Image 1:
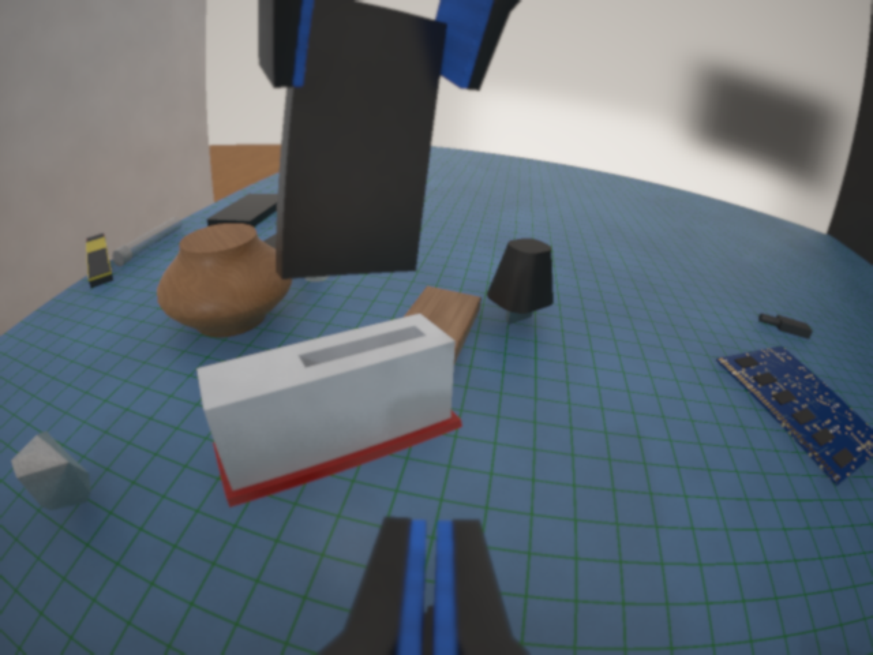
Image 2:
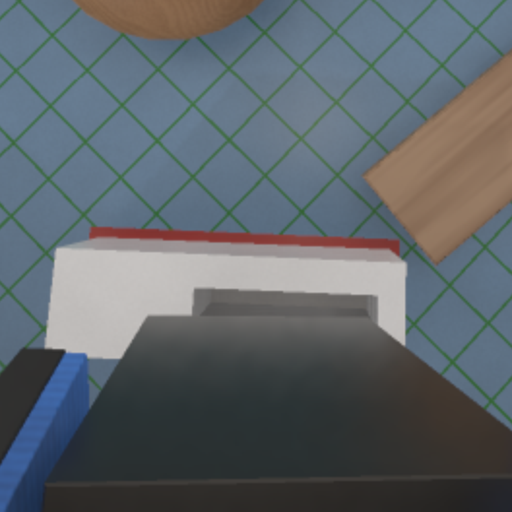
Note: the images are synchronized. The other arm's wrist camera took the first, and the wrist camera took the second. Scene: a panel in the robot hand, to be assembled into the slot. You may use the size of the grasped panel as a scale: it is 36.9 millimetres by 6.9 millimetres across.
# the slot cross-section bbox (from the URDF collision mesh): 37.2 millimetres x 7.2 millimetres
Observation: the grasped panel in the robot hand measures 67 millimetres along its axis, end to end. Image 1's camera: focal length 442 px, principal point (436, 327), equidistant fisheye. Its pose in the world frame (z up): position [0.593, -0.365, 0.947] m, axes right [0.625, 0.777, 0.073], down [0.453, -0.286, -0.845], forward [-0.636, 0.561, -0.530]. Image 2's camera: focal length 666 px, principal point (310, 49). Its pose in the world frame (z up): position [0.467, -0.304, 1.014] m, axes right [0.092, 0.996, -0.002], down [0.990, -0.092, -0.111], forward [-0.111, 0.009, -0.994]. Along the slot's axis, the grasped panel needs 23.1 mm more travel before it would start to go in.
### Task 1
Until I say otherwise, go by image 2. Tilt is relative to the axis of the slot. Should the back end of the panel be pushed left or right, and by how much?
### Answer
Left, 8°
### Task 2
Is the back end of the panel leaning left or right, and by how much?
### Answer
Right, 8°
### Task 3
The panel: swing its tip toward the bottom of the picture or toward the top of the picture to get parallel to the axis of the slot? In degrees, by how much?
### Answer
1° up
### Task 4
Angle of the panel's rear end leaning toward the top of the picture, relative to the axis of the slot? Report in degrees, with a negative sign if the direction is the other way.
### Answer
1
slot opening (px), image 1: (363, 345)
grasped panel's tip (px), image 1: (348, 271)
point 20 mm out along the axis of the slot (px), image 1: (360, 279)
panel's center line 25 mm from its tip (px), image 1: (355, 174)
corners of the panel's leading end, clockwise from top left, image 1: (275, 272), (404, 264), (416, 271), (281, 280)
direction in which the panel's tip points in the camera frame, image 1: [-0.12, 0.92, 0.38]
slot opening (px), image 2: (285, 310)
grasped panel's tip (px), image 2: (259, 338)
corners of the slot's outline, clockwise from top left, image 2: (193, 287), (378, 295), (377, 333), (191, 325)
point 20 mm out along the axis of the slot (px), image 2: (280, 332)
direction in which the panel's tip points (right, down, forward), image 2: [-0.13, 0.22, 0.97]
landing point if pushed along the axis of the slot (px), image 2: (267, 312)
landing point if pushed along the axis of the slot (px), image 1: (353, 348)
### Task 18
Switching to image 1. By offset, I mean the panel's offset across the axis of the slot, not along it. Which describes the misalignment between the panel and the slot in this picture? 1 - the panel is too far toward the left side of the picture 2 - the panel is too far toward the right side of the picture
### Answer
1
